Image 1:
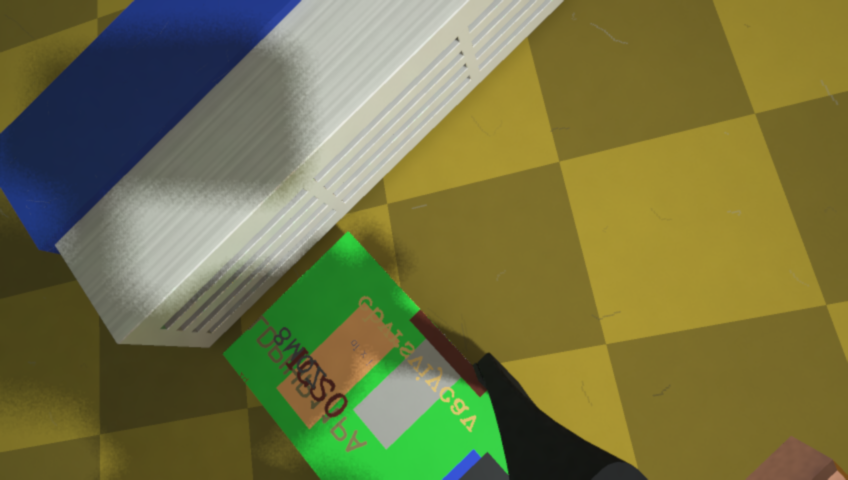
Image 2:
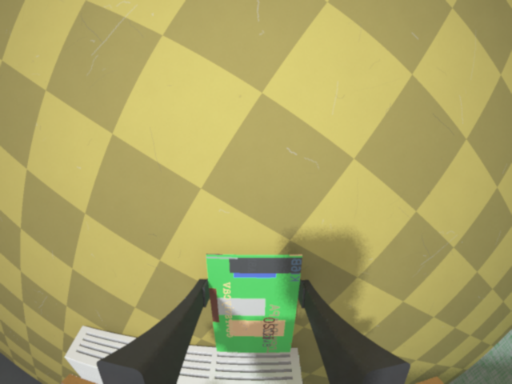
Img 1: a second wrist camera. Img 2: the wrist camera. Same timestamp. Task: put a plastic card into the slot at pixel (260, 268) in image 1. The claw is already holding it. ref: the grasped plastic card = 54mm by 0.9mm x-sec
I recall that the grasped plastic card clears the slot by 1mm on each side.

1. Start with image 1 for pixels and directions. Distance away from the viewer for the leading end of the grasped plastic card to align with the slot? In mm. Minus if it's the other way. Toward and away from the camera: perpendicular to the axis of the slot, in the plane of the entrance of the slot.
-3.9

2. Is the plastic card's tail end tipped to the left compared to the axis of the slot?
No

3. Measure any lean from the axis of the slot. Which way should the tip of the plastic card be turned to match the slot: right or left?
Right

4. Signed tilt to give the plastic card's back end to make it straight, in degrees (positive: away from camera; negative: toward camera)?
-5°

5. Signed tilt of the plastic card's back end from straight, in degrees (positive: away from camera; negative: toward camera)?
+5°

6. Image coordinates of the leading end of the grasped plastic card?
(285, 292)

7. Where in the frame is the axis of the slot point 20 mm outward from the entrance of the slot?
(298, 316)

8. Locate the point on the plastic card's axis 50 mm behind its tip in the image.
(393, 419)

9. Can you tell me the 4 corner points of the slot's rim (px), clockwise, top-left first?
(192, 331), (323, 202), (327, 205), (198, 332)

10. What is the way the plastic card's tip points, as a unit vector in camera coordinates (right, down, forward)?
[-0.68, -0.70, 0.23]

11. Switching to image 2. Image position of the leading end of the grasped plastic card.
(253, 352)

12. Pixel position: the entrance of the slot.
(253, 363)

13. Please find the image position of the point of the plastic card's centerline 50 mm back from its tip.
(253, 303)

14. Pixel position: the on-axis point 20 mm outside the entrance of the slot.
(253, 349)

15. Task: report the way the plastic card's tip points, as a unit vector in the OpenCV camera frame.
[-0.01, 0.96, 0.28]

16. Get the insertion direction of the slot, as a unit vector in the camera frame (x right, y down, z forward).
[-0.01, 0.93, 0.37]

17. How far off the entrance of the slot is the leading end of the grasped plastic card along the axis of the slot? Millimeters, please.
9.8 mm

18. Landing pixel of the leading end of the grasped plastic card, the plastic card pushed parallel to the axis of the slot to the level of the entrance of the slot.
(253, 359)

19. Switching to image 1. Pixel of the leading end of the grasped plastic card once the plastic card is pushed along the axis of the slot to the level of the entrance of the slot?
(267, 270)

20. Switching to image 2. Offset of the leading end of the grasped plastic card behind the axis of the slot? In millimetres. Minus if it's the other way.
4.1

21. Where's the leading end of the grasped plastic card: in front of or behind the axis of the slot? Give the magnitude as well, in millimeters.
Behind, 4.1 mm
